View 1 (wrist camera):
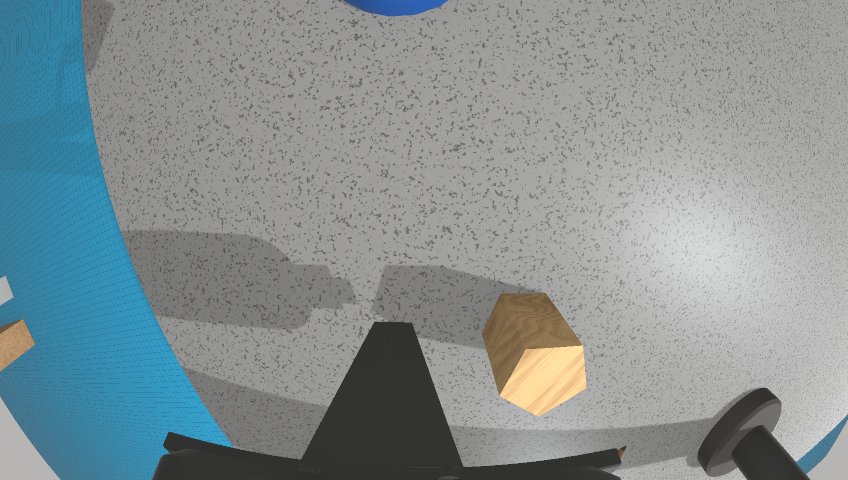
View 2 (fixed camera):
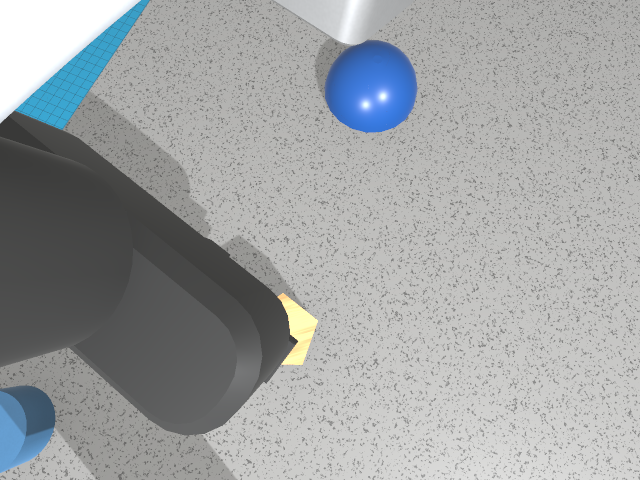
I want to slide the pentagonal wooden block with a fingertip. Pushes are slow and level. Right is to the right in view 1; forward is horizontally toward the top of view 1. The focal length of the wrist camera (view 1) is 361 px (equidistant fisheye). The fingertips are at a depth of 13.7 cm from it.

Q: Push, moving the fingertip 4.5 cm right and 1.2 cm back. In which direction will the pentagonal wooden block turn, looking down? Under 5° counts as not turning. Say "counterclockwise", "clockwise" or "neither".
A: counterclockwise

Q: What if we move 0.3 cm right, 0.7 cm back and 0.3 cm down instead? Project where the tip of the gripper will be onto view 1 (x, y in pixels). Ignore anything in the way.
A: (402, 341)

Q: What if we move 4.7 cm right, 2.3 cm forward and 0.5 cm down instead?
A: (514, 271)
